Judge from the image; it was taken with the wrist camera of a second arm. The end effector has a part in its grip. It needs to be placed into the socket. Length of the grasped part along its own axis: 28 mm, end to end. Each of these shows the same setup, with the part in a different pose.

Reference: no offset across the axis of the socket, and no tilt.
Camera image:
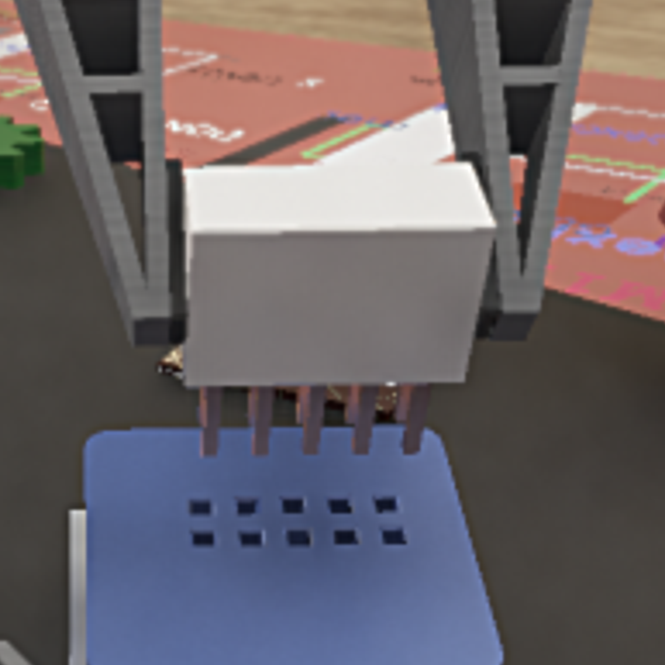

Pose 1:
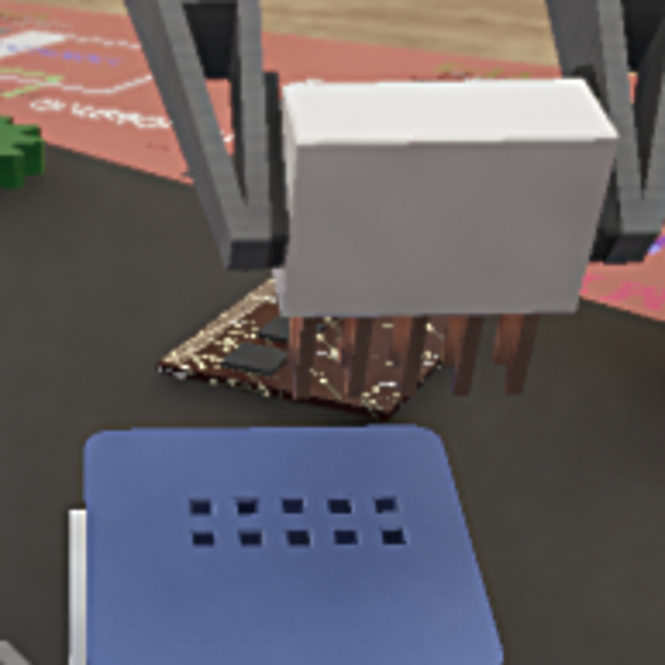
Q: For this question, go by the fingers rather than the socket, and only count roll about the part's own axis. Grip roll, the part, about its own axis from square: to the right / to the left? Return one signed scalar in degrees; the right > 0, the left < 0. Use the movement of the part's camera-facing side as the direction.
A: 0
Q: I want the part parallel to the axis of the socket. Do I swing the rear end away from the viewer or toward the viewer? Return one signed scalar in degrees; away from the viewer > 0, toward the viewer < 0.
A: -2
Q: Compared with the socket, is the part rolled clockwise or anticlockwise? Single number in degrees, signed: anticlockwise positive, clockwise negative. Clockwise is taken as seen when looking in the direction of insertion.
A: 0
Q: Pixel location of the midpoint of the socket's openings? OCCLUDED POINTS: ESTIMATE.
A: [296, 520]
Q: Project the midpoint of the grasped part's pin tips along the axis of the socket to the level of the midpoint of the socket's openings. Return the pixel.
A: [375, 529]
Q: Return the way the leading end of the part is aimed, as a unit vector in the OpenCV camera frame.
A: [0.02, 0.74, 0.67]

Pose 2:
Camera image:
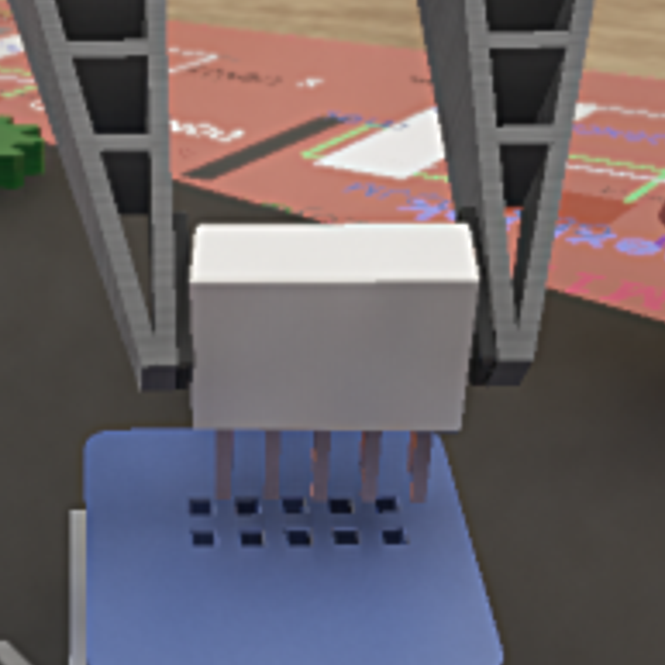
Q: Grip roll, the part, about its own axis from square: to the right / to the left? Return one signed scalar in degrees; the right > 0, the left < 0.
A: -7
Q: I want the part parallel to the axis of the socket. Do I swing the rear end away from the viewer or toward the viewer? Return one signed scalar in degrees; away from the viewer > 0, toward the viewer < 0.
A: -4
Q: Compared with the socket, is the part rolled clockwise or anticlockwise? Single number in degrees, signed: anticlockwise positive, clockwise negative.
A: -6
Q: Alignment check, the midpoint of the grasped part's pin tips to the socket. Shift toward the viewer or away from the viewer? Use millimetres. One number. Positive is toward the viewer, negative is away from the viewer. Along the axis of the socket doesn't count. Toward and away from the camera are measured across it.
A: 2.4
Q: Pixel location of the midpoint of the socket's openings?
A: [296, 520]
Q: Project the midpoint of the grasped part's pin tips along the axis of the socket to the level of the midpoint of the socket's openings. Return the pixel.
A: [315, 508]
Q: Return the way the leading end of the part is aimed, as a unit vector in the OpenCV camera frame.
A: [0.07, 0.77, 0.64]

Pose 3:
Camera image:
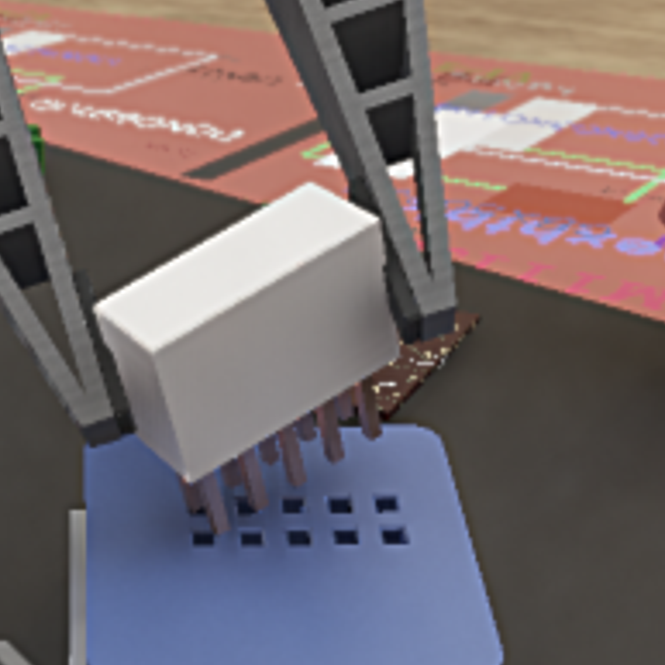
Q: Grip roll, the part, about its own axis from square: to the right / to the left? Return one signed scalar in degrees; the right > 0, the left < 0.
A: 21
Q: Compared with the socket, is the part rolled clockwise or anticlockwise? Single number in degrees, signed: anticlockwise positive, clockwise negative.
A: 29
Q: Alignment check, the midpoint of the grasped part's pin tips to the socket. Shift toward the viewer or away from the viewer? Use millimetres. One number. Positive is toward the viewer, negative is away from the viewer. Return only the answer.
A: 4.6
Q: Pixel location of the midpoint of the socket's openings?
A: [296, 520]
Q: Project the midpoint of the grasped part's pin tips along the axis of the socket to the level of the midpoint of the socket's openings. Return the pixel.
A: [281, 490]
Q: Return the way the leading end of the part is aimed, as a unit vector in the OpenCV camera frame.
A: [0.28, 0.69, 0.67]

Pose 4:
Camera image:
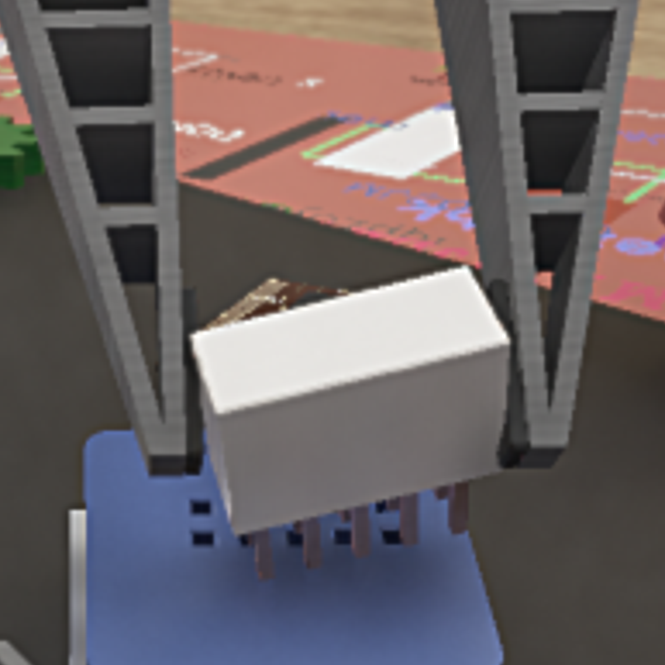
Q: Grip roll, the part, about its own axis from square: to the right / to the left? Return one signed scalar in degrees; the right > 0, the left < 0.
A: 9
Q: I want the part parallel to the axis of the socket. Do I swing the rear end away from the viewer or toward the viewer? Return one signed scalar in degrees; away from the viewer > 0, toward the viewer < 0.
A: 8
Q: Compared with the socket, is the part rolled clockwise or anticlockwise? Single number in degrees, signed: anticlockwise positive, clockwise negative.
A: 9
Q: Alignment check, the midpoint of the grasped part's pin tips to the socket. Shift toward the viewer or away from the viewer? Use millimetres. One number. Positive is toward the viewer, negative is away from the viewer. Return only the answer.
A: -3.5
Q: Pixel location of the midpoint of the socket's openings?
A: [296, 520]
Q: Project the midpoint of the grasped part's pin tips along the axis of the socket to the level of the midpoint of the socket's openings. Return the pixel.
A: [352, 549]
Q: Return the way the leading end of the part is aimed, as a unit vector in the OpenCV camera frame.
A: [0.18, 0.63, 0.75]

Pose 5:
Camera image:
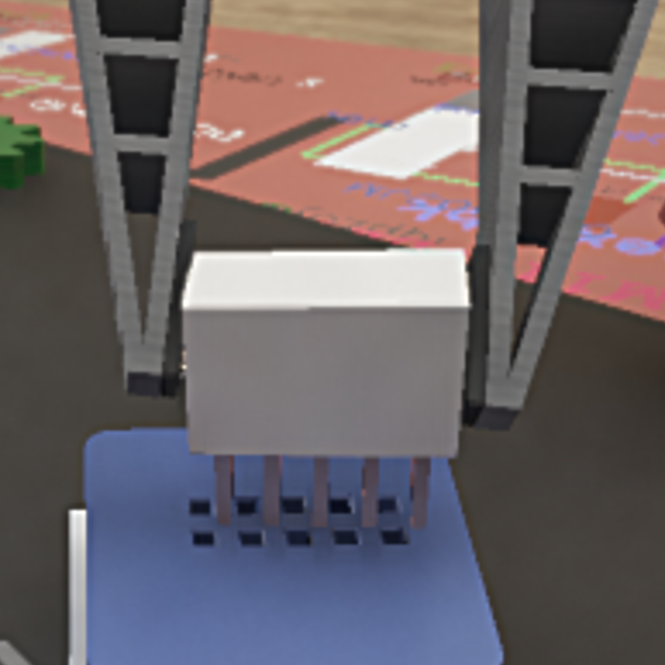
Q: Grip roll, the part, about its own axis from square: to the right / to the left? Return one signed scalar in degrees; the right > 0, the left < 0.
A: -1
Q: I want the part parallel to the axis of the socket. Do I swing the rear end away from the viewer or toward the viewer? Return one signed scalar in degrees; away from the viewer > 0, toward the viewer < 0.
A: -5
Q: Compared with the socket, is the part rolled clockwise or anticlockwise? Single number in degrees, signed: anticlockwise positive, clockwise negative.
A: -9
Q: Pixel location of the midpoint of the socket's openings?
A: [296, 520]
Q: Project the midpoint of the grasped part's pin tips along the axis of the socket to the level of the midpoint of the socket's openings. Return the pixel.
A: [318, 520]
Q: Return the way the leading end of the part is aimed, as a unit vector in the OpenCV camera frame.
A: [0.10, 0.78, 0.61]

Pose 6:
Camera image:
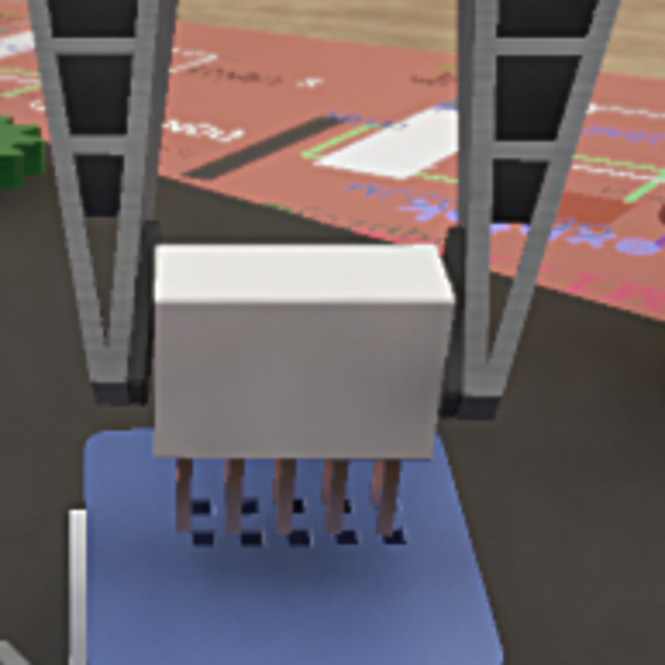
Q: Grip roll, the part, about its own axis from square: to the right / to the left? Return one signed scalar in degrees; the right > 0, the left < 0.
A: 6
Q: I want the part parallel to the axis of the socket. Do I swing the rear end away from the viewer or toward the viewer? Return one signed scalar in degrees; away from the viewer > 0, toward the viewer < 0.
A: -7
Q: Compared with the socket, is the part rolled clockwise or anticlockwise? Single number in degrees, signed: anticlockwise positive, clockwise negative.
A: -3
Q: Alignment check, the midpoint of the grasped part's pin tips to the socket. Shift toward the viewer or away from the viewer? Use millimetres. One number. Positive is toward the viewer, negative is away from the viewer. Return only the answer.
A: -5.6
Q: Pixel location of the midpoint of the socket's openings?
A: [296, 520]
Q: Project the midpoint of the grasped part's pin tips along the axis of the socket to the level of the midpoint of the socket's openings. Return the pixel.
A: [276, 553]
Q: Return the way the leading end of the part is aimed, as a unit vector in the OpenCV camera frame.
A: [0.03, 0.80, 0.60]
